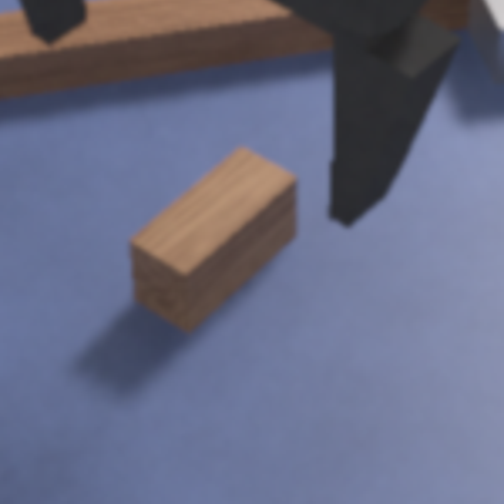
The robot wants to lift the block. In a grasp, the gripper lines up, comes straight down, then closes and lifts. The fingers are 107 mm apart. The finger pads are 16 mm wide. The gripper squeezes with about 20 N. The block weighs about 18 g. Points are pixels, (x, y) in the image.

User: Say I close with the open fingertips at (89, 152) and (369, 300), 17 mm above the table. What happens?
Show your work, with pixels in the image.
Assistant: Way in: clear.
The fingers overlap it by 9 mm from their tips.
Width at the pads: 22 mm
Once gripped, the pads press on it head-on.
Weight: about 18 g
Center of mass: (215, 238), 3 mm horizontally from the middle of where it's gripped
The pads can hold that.
Answer: It's held firmly, and lifts cleanly.
